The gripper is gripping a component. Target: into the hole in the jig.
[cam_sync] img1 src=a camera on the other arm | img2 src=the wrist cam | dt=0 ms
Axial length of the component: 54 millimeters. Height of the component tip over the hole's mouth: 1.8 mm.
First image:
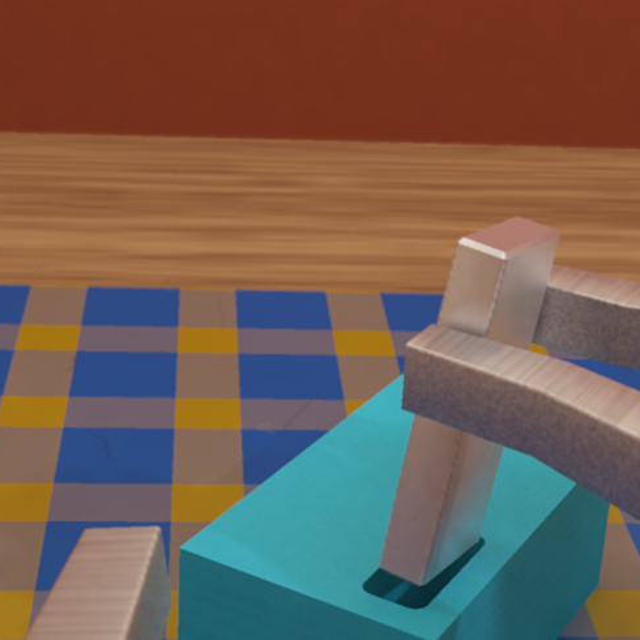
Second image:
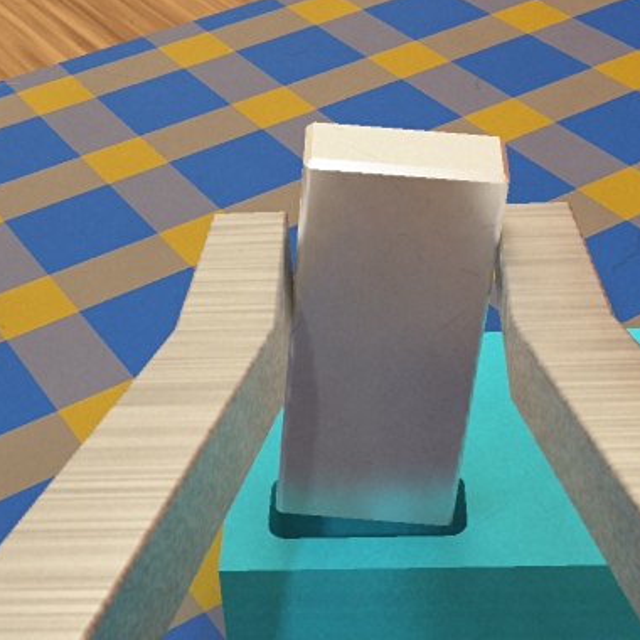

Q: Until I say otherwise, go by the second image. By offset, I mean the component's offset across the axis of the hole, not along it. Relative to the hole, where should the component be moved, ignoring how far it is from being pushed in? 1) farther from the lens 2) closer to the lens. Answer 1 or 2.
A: 1

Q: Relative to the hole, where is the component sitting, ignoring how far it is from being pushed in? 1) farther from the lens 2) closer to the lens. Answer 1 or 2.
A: 2

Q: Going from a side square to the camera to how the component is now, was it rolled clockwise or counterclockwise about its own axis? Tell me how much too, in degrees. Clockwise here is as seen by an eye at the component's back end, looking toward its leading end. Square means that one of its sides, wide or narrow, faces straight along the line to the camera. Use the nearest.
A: Counterclockwise, 5°

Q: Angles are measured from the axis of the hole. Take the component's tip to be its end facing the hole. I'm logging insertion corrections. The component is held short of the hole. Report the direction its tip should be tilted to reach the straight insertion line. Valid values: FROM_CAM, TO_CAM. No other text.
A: TO_CAM

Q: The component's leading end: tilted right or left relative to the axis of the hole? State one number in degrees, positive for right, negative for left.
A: -8

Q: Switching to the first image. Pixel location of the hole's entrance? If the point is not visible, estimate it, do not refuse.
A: [425, 563]

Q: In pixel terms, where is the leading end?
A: [428, 555]

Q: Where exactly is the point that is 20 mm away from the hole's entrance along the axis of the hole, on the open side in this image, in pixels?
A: [435, 452]

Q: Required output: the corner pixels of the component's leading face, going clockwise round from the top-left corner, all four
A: [381, 569], [437, 527], [473, 542], [419, 587]

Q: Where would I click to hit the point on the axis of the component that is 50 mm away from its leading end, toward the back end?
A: [504, 259]

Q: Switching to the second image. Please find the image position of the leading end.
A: [363, 497]

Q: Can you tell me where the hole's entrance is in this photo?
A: [367, 504]

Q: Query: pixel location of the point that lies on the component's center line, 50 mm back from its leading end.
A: [402, 178]

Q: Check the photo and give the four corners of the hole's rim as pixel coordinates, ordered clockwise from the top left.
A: [272, 475], [463, 471], [468, 535], [266, 539]

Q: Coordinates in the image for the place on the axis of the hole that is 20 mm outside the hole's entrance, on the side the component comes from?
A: [359, 377]

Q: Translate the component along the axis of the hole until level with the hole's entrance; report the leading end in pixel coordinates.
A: [364, 508]

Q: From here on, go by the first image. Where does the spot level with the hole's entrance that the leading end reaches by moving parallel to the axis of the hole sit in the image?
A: [428, 565]
